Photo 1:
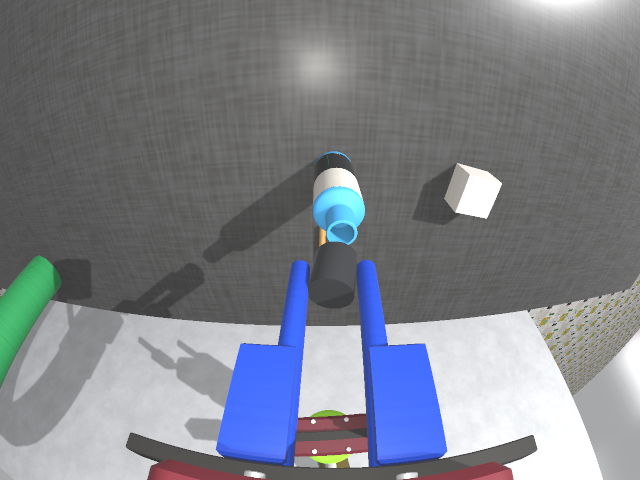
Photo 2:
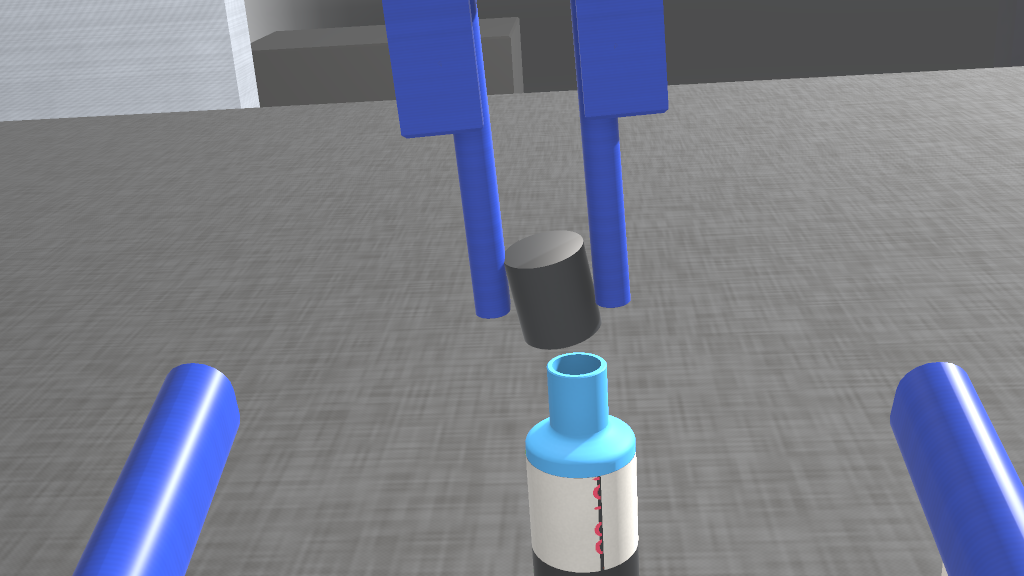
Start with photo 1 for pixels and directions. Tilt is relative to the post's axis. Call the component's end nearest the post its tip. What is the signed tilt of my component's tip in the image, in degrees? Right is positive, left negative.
10°
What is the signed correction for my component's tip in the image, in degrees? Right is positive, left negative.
-10°
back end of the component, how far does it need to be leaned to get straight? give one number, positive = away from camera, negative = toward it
-5°
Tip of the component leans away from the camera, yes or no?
No
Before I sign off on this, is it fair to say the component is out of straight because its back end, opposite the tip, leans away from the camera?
Yes
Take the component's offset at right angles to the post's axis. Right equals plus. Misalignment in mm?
-3.6 mm
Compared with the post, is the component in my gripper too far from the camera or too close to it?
It's too far from the camera.
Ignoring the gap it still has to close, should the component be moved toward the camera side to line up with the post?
Yes
